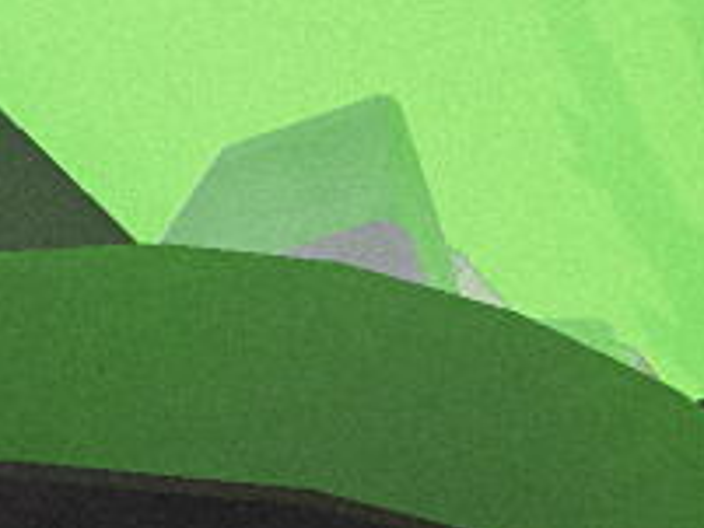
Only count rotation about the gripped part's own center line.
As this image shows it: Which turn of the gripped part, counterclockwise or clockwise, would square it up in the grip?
Clockwise
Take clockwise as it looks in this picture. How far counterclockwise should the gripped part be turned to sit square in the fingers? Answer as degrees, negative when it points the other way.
-20
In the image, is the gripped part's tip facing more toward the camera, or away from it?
Away
